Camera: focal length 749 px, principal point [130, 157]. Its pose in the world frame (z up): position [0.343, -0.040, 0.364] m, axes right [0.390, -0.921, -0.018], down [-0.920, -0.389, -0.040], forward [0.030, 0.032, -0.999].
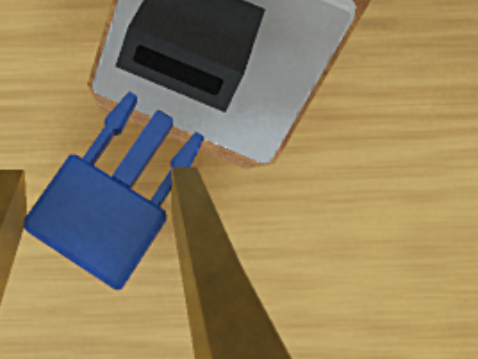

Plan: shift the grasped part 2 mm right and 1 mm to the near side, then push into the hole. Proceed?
Not yet. That move goes the wrong way. Tilt the grasped part's tail end 10° right and 32° to the near side, pivoting on its tip. Turn it 2° clockwise, as seen from its tail end. Shift the grasped part 2 mm left and 1 mm to the near side. Then push it straight in.

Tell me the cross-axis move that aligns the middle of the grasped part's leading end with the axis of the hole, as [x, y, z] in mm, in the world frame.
[0.6, 2.1, 0.6]

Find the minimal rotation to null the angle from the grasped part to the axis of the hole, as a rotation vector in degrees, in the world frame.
[8, 31, 8]

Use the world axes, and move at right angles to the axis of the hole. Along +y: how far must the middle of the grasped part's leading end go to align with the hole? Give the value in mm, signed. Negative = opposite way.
2

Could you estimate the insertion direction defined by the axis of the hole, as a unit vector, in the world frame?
[0.71, 0.00, -0.70]

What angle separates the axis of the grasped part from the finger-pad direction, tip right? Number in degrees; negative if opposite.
34

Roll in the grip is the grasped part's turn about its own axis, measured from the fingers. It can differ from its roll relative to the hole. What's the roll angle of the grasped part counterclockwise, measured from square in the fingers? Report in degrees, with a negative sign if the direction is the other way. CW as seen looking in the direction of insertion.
0

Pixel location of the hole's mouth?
[177, 70]

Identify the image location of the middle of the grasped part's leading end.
[165, 117]

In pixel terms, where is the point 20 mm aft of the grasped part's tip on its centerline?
[124, 178]

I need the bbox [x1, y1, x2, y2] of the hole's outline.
[131, 43, 224, 96]

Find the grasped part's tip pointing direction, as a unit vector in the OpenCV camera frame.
[0.55, -0.80, 0.25]

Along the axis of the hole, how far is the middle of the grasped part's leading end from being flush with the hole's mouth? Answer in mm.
20 mm

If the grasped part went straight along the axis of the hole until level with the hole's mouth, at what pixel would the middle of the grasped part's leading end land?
[183, 75]

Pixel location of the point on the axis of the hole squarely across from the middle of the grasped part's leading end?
[159, 111]
